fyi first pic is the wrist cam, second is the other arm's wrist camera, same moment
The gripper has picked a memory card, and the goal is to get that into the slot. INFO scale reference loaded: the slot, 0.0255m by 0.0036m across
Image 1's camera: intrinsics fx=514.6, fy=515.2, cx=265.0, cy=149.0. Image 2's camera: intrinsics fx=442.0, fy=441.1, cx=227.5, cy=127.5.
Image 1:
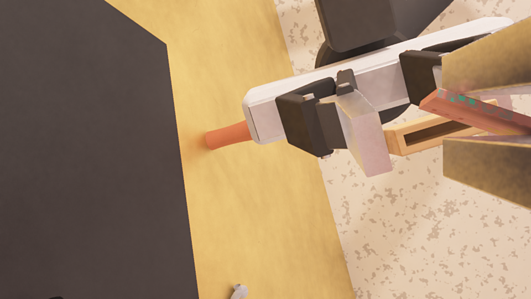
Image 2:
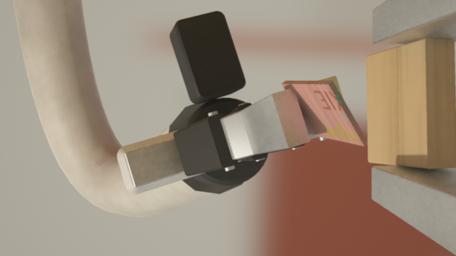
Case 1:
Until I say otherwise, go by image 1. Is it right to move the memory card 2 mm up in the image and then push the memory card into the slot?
Not yet. That move goes the wrong way. Tilt the memory card's back end 7 degrees farther from the camera, pivoting on its leading end. Turn it 36 degrees counterclockwise, as seen from its back end. Shift the memory card 2 mm down in the image. Then push it straight in.
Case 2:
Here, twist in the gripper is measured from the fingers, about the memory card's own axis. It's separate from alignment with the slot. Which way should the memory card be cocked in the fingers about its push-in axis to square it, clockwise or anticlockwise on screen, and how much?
anticlockwise, 20°
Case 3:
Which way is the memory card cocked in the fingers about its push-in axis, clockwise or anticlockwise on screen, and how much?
clockwise, 20°
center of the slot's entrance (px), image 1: (448, 127)
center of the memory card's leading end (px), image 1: (464, 119)
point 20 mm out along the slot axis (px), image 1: (472, 127)
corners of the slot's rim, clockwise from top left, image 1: (403, 134), (490, 108), (494, 120), (406, 147)
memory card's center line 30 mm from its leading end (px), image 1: (494, 112)
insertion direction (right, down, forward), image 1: [0.06, -0.03, 1.00]
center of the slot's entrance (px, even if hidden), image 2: (379, 109)
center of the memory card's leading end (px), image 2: (348, 114)
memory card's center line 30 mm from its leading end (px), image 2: (301, 108)
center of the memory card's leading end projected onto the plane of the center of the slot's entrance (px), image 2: (373, 112)
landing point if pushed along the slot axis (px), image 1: (449, 121)
